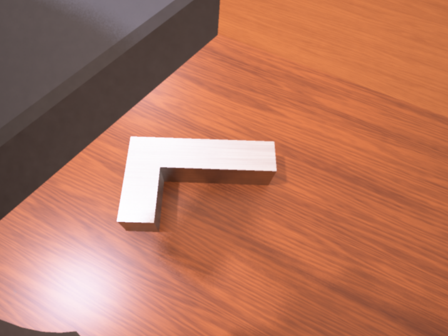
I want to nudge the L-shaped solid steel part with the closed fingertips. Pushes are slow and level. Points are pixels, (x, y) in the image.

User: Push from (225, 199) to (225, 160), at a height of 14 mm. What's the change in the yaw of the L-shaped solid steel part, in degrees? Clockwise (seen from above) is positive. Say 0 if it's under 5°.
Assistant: -19

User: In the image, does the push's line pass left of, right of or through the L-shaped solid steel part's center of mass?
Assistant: Right of it

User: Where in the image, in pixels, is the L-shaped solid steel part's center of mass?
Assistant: (186, 171)

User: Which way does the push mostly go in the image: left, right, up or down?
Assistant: up
